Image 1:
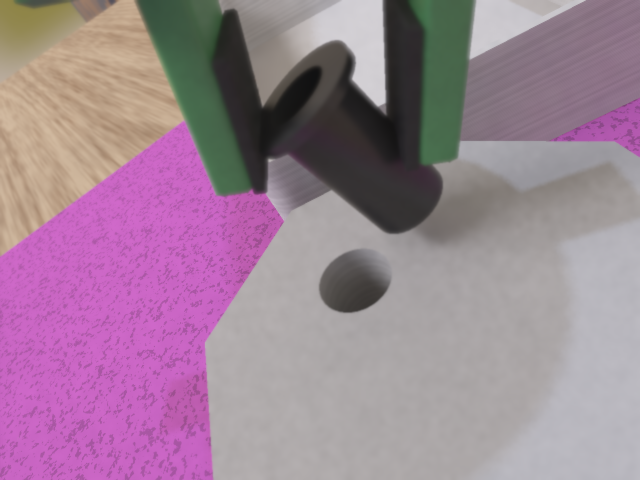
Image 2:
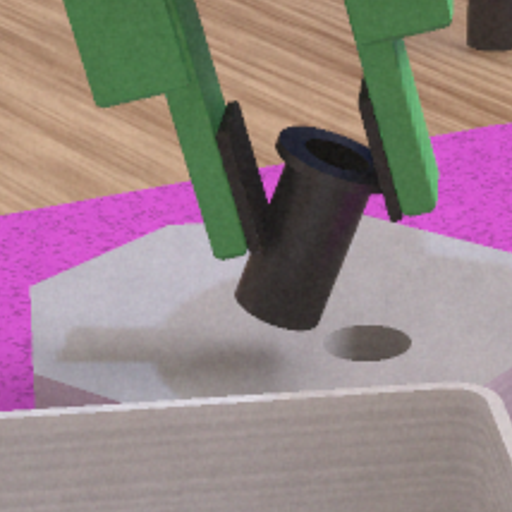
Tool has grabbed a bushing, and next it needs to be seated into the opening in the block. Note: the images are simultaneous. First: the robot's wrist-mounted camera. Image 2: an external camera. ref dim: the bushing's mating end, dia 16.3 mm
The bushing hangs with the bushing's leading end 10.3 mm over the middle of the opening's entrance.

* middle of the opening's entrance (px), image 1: (354, 279)
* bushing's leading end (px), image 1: (407, 199)
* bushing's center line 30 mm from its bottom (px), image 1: (302, 101)
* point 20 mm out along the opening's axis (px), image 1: (318, 218)
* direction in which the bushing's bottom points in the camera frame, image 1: [0.68, 0.48, 0.55]
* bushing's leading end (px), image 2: (277, 307)
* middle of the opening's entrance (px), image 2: (366, 342)
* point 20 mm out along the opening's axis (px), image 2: (366, 242)
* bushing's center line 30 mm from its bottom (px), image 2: (334, 162)
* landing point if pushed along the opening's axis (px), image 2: (277, 358)
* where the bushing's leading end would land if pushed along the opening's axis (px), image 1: (418, 231)
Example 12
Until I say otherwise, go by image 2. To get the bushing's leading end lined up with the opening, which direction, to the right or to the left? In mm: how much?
right, 16.4 mm
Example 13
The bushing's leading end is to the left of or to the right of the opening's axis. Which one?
left
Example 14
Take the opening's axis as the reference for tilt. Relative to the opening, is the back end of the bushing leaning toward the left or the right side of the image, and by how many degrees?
Toward the right side, 21 degrees
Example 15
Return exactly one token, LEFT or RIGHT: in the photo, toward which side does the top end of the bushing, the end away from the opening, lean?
RIGHT
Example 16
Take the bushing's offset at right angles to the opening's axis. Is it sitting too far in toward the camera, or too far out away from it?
Too far in toward the camera
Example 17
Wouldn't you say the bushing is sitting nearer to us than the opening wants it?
Yes
